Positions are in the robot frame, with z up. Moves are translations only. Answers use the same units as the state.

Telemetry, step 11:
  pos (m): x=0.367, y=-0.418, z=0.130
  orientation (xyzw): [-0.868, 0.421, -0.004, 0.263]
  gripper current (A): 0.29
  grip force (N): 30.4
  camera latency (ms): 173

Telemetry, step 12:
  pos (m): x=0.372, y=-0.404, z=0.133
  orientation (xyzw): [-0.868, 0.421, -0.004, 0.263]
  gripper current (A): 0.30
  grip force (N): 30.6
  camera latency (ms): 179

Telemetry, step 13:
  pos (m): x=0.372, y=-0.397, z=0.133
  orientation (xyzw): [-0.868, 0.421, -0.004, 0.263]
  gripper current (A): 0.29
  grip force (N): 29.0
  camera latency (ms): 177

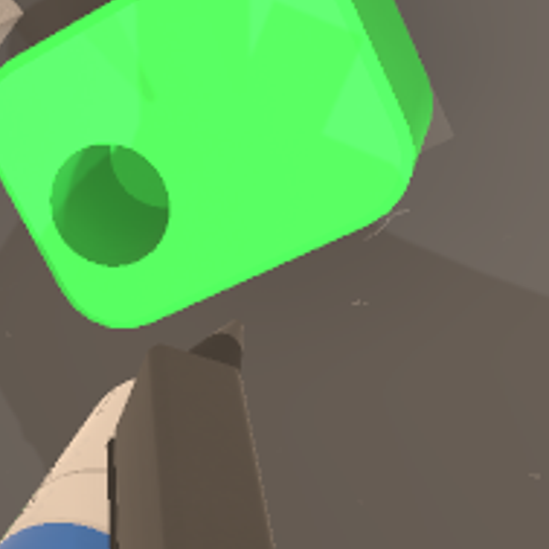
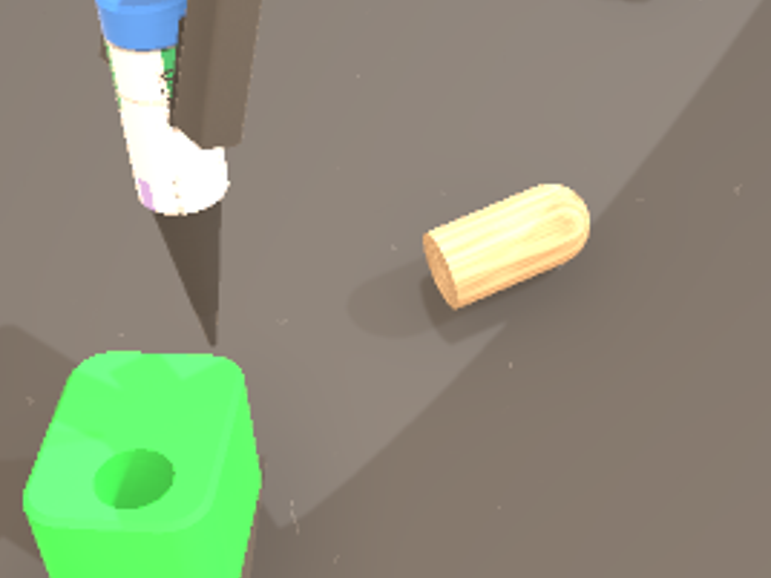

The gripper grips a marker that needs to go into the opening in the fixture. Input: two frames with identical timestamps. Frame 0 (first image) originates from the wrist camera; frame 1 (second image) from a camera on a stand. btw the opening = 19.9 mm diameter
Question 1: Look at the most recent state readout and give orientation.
[-0.868, 0.421, -0.004, 0.263]
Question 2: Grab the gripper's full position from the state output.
x=0.372, y=-0.397, z=0.133
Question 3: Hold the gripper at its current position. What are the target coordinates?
x=0.372, y=-0.397, z=0.133
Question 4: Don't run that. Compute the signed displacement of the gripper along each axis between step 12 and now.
x=0.000, y=0.007, z=0.000
